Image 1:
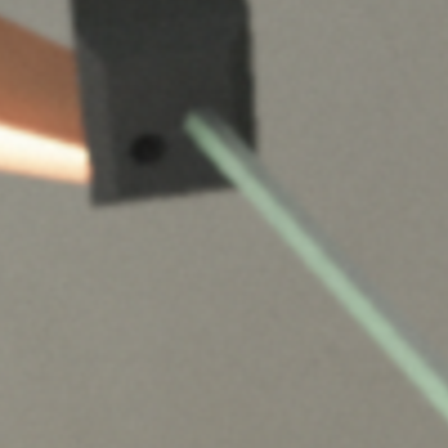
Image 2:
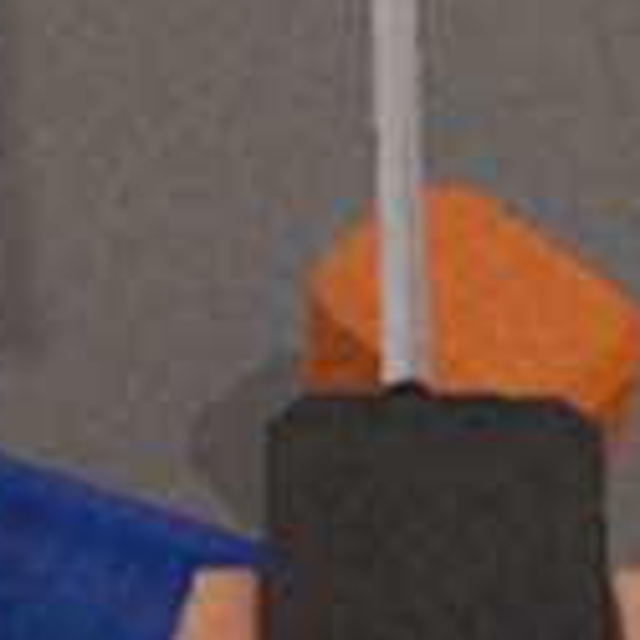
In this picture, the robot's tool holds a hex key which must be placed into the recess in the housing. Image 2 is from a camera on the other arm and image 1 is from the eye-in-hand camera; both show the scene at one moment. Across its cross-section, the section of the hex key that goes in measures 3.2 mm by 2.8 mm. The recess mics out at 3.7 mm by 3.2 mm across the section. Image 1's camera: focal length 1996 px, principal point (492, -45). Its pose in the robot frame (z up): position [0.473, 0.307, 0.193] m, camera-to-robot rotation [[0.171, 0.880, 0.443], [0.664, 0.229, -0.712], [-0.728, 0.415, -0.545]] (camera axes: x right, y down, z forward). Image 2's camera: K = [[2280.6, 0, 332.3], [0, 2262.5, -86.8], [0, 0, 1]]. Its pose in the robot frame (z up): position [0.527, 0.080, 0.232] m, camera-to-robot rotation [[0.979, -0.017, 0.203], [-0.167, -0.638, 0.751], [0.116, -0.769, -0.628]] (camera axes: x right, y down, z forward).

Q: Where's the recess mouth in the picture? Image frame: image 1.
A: (148, 149)
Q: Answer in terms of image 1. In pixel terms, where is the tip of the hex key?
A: (199, 120)
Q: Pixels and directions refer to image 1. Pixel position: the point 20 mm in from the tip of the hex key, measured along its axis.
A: (306, 236)
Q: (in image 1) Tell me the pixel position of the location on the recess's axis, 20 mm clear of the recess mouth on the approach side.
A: (171, 287)
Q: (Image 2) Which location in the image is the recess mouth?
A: (468, 401)
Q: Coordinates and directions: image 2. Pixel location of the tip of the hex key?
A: (407, 391)
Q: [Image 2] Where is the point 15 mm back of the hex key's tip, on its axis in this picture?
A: (399, 189)
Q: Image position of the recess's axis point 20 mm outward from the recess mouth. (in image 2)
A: (461, 82)
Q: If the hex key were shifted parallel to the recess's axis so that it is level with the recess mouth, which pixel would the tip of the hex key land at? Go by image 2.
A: (407, 413)
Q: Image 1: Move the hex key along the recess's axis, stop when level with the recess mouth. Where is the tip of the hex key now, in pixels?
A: (198, 111)
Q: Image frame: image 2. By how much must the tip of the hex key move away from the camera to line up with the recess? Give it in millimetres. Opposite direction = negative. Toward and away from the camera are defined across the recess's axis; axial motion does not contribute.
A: -4.5
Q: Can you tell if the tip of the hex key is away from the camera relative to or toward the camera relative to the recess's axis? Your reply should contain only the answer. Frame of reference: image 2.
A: Away
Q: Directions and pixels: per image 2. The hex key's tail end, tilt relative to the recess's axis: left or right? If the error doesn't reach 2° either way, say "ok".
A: ok
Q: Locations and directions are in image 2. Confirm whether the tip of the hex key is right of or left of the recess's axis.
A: Left
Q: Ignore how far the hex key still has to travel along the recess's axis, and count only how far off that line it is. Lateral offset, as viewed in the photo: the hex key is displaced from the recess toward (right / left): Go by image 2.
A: Left
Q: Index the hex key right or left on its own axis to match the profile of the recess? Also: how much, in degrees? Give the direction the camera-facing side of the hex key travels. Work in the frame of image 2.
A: Unclear from this view: probably between 4° left and 25° right. A closer look or another angle would help.
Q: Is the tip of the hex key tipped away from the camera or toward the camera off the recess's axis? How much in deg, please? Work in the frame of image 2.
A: 19° toward
